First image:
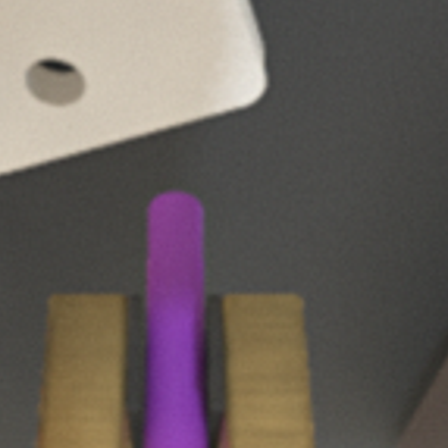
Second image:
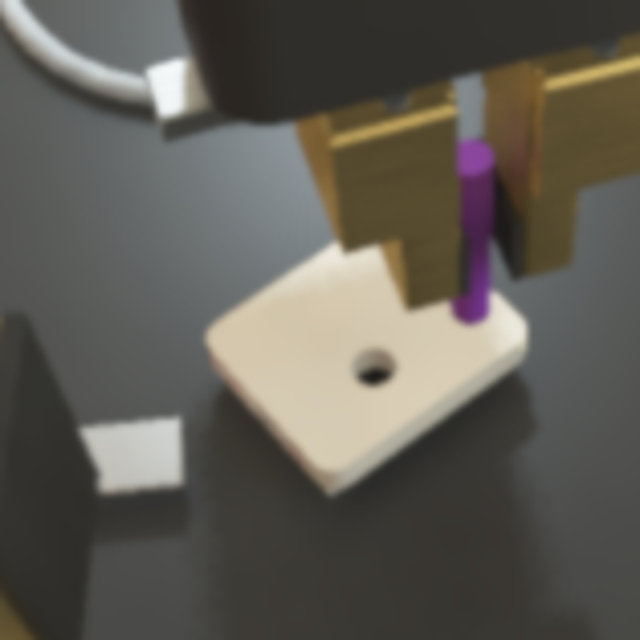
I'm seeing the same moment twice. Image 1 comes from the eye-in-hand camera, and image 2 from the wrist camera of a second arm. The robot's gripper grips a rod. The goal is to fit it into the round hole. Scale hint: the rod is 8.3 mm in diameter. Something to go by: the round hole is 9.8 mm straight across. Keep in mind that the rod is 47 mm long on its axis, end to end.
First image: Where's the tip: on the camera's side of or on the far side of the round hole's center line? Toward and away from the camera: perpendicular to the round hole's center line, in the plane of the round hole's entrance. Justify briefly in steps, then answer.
The first image: tip at (175, 210), round hole at (55, 83)
The second image: tip at (470, 308), round hole at (373, 367)
Let g be the gap along the axis, d the offset away from the first image's camera, and s the offset to the right in the first image
s ≈ 19.9 mm
In the first image it looks 15.5 mm out along the axis: 0.68 g + 0.73 d - 0.08 s = 15.5
In the second image it looks 9.7 mm out along the axis: 0.54 g - 0.83 d + 0.1 s = 9.7
Solving: g = 20.7 mm, d = 4.2 mm
Answer: far side

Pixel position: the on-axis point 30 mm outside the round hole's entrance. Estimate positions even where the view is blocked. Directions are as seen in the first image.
(40, 233)

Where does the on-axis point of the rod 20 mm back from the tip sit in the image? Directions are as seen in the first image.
(175, 320)

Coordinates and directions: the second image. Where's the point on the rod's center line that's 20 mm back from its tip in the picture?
(470, 248)

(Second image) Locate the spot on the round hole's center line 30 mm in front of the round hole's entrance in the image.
(365, 283)

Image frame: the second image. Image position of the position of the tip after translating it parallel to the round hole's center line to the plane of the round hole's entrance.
(470, 364)

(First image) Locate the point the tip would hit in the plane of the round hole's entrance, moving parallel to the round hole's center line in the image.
(175, 112)
